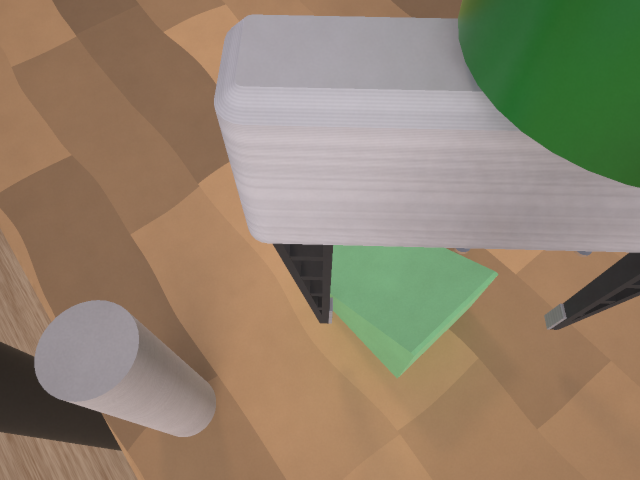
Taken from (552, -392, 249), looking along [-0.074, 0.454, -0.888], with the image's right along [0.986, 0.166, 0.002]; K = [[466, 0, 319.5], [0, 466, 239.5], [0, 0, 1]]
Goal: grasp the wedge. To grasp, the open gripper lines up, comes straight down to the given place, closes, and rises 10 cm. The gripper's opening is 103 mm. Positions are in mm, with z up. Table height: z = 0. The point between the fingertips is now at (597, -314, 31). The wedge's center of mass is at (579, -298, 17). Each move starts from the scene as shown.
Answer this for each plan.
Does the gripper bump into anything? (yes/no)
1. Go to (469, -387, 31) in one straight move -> yes
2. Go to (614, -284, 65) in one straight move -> no
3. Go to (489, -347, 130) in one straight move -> no
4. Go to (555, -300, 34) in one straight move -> yes
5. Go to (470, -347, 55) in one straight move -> yes
